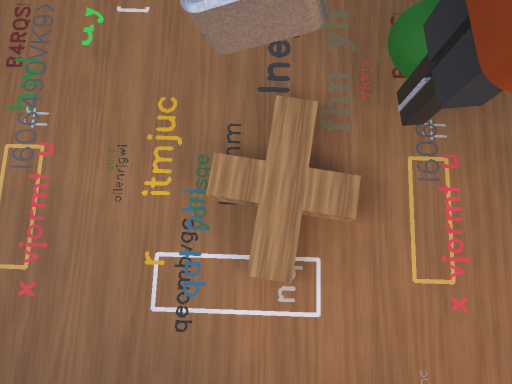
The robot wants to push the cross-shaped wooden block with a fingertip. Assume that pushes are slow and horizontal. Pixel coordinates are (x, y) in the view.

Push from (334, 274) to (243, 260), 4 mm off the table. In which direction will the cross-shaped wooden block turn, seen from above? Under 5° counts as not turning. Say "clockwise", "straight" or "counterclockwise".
clockwise
